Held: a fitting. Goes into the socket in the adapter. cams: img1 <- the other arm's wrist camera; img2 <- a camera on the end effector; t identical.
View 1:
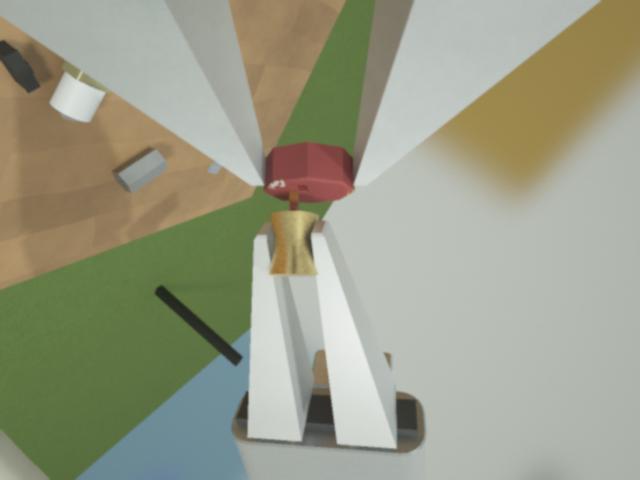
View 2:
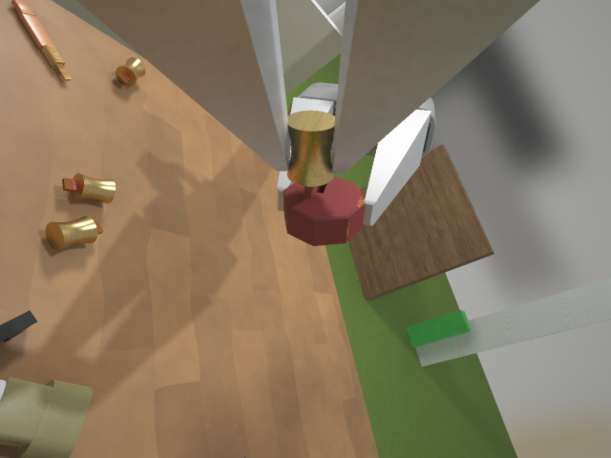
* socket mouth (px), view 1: (302,188)
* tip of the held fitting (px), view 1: (294,193)
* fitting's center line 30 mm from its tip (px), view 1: (293,259)
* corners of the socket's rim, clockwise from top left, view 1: (297,185), (306,185), (307,192), (298,192)
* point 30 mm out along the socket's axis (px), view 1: (302,257)
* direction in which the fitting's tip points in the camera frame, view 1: [0.00, -0.99, 0.15]
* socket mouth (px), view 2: (321,186)
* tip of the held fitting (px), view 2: (310,192)
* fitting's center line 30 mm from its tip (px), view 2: (311,135)
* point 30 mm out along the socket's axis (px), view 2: (323,130)
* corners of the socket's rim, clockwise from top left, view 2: (319,180), (327,181), (322,192), (315,191)
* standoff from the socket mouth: 0 mm
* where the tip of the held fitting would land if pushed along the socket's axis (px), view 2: (310,192)
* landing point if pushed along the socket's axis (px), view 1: (294,193)

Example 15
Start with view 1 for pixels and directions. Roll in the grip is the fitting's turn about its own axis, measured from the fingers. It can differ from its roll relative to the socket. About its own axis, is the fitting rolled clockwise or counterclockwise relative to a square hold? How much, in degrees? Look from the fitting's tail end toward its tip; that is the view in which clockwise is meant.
clockwise, 11 degrees

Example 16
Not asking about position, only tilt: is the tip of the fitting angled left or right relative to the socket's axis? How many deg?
0 degrees

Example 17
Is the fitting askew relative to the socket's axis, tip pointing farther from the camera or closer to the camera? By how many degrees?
0 degrees

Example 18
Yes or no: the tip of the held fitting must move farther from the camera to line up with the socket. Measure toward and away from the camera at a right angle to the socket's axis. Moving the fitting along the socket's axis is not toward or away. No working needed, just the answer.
no

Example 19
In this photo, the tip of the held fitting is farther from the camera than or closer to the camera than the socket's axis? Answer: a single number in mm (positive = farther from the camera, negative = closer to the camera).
7

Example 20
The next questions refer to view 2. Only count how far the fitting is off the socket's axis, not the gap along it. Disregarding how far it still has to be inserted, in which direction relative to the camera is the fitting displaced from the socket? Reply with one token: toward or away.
toward

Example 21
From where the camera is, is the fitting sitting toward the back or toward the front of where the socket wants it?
front
